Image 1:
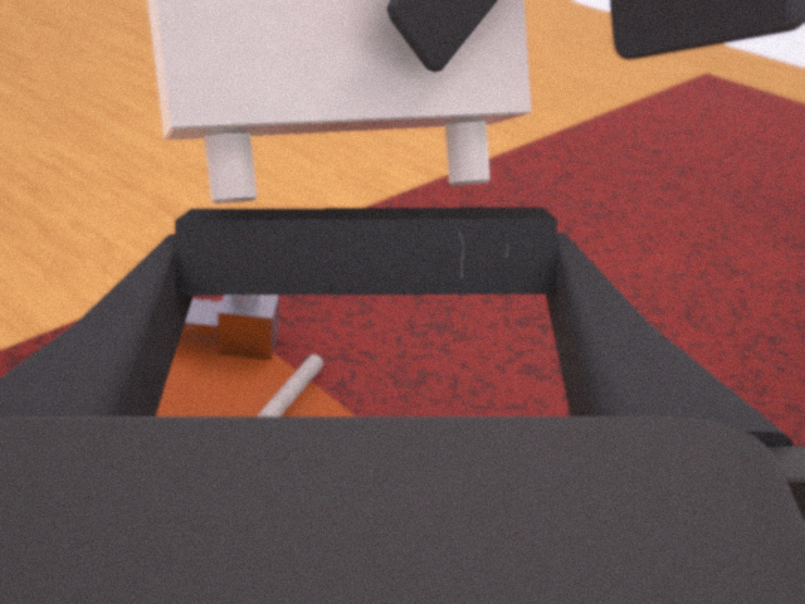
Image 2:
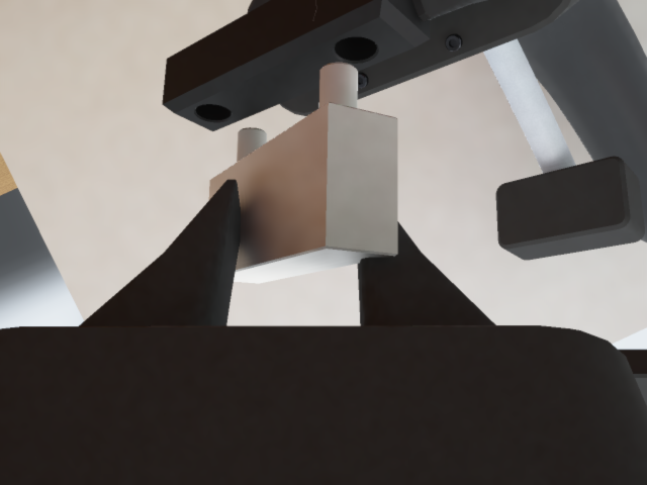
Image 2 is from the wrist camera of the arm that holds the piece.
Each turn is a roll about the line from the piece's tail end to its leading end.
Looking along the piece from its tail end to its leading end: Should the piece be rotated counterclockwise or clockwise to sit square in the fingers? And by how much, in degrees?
30° counterclockwise
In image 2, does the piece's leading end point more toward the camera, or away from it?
Away
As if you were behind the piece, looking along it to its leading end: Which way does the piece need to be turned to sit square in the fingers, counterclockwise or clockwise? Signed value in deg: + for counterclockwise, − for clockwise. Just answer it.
30
